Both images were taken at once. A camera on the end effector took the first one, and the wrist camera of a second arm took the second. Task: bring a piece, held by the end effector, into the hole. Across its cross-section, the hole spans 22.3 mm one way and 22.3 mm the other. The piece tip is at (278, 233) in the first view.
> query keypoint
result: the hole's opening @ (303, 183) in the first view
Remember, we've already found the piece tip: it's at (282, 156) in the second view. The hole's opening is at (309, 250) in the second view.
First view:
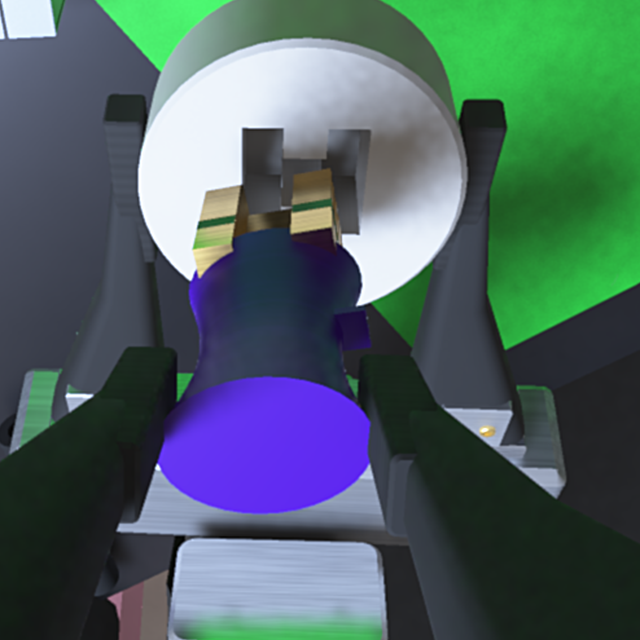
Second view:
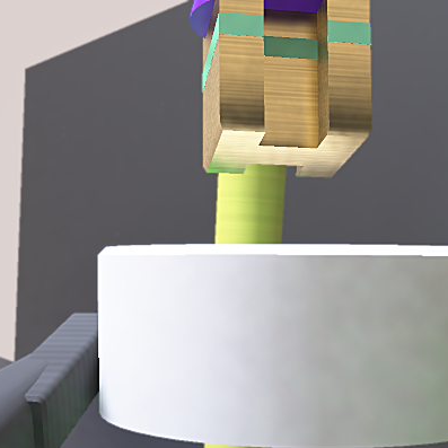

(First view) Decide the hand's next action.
Tilt the piece's rear end 10° farther from the camera, pivoting on its tip. Turn it 13° clockwise, as seen from its rear end. Move the piece 4.1 mm right and 1.1 mm closer to the camera. Then push it straight in.
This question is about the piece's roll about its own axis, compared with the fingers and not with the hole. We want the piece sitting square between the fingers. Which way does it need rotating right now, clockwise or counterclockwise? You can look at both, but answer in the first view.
It needs rotating clockwise, by 13°.
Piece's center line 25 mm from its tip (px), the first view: (273, 305)
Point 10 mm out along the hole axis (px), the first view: (303, 215)
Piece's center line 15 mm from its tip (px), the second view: (281, 57)
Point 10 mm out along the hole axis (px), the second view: (309, 182)
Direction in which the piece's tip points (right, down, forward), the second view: [0.01, 1.00, -0.10]
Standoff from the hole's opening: 13.7 mm
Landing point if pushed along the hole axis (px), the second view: (281, 250)
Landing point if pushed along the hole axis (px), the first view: (280, 188)
